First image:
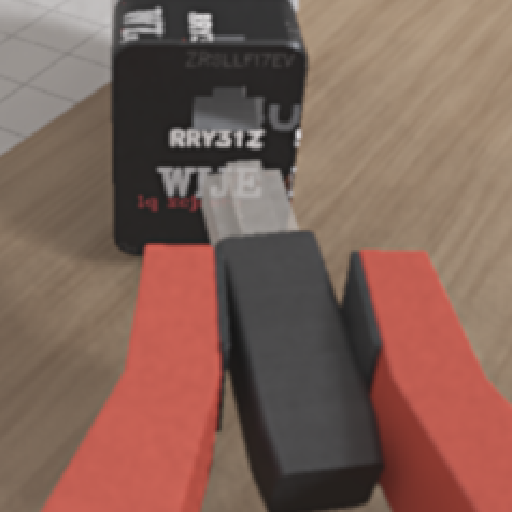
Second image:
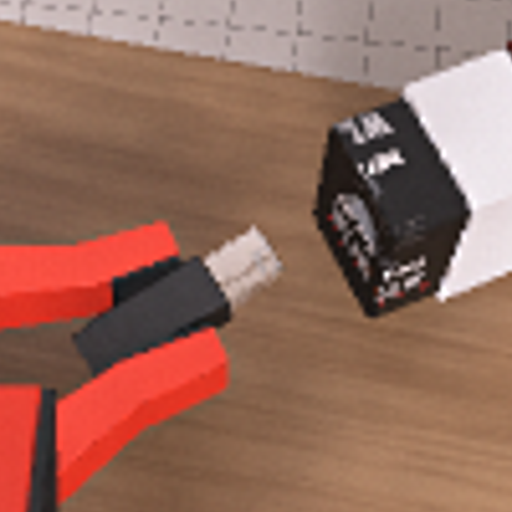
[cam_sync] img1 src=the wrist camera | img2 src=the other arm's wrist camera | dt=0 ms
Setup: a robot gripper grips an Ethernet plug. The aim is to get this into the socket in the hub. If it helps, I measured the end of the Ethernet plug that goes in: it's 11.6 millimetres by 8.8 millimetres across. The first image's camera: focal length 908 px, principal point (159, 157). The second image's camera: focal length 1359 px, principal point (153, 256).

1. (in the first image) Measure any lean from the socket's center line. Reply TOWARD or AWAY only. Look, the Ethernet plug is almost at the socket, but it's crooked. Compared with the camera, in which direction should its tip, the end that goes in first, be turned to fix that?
AWAY
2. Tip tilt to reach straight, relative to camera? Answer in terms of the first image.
10° away from the camera.
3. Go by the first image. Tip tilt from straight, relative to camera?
10° toward the camera.
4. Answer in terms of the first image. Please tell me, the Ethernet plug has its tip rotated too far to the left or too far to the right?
Too far to the left.
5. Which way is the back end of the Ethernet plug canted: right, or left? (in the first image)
It's canted right.
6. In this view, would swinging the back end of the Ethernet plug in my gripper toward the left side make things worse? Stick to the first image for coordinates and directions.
No
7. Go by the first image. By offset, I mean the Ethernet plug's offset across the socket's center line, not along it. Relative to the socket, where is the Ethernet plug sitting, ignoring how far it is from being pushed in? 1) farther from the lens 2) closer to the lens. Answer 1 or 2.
2
